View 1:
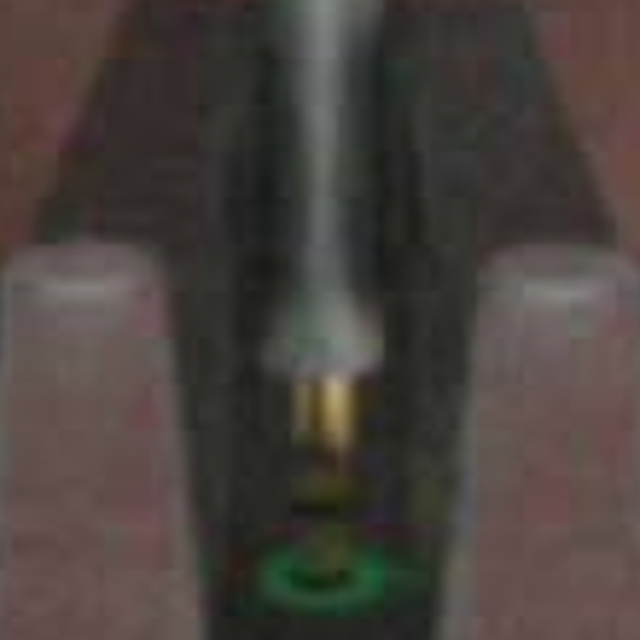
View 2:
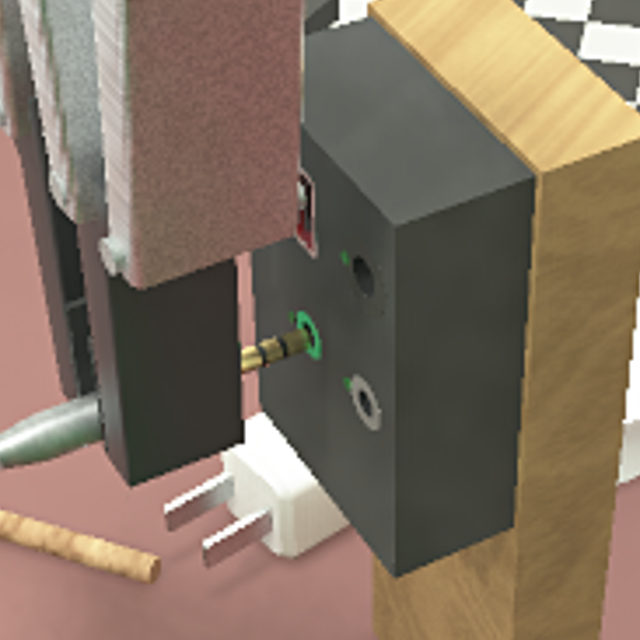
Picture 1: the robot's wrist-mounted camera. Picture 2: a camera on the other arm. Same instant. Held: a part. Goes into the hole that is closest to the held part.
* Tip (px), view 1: (321, 570)
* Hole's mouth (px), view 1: (321, 576)
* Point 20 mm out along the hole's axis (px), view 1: (322, 263)
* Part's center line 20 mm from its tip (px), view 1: (322, 258)
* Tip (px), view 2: (308, 337)
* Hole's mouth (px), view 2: (308, 335)
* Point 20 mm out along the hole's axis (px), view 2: (189, 380)
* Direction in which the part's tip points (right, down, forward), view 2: [0.85, -0.37, 0.37]
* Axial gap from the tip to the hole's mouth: 0 mm
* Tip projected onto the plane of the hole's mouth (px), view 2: (308, 337)
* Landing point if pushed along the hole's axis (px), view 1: (321, 573)
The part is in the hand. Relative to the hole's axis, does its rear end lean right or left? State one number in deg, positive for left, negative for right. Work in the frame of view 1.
0.0
